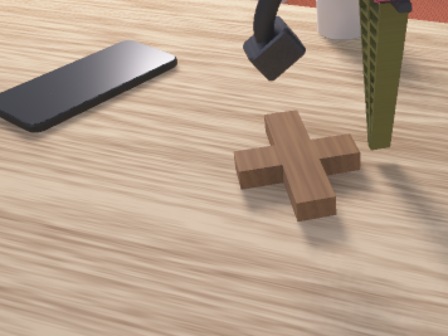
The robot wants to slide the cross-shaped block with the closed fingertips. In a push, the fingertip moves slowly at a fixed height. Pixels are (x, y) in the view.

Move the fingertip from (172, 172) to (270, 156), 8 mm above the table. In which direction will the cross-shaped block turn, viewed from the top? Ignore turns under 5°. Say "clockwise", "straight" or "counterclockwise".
clockwise
